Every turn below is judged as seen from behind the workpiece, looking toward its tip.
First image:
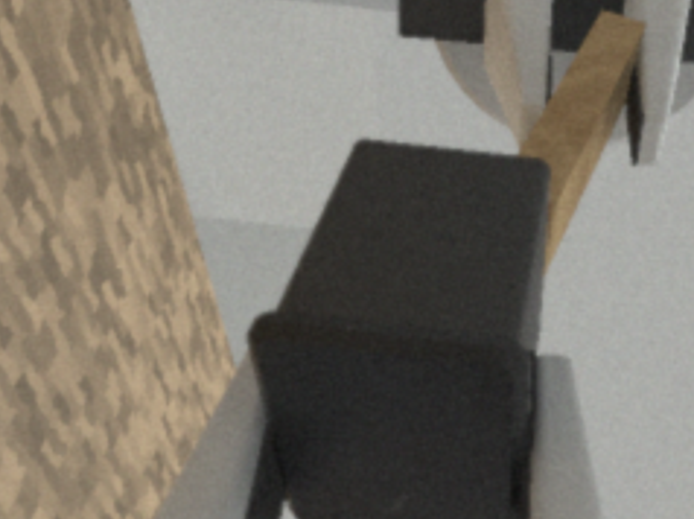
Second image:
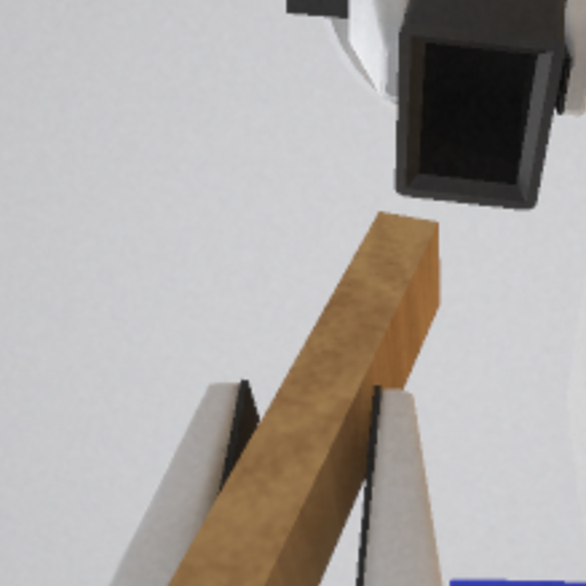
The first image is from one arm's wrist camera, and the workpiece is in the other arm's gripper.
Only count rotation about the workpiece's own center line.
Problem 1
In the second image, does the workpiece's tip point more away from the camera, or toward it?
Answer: Away
